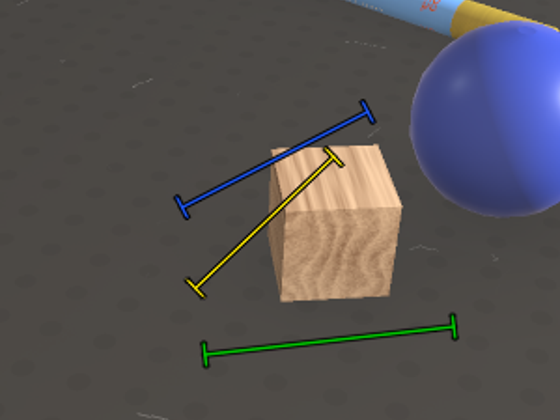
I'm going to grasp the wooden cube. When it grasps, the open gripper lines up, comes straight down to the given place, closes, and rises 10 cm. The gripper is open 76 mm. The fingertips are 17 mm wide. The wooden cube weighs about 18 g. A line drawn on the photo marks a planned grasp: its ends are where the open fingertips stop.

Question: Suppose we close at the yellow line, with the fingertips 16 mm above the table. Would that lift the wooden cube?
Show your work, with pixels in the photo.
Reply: Open fingertips: (195, 288) and (333, 157)
Way in: clear.
The fingers overlap it by 15 mm from their tips.
They only catch its edge, so the first finger pushes it aside.
Answer: No
